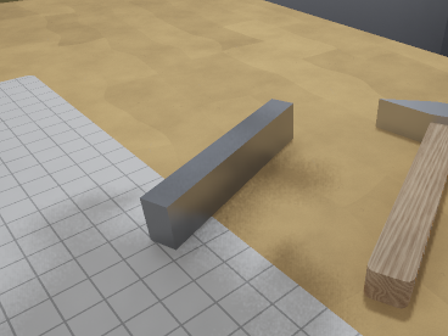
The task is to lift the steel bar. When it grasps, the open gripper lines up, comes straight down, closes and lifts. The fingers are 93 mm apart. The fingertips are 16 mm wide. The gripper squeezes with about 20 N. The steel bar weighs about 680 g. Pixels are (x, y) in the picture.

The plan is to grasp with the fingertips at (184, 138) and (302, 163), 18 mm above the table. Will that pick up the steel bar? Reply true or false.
true
